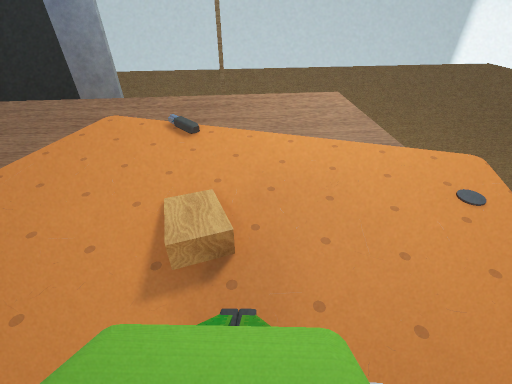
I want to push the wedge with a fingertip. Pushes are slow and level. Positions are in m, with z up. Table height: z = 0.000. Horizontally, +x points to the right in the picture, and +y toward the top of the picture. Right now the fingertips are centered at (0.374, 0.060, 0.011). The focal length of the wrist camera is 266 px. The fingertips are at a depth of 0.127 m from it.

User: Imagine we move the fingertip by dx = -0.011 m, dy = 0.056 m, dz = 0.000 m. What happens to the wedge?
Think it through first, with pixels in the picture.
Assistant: The push goes from (238, 316) to (227, 232).
In the picture, it goes mostly up.
The center of mass is at (196, 224).
The push's line passes right of the center of mass.
Pushing up, right of the center of mass, turns it counterclockwise.
Answer: It slides, and turns counterclockwise by about 10° (seen from above).

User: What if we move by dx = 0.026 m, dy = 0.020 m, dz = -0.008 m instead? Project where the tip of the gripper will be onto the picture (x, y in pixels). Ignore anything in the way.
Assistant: (288, 289)
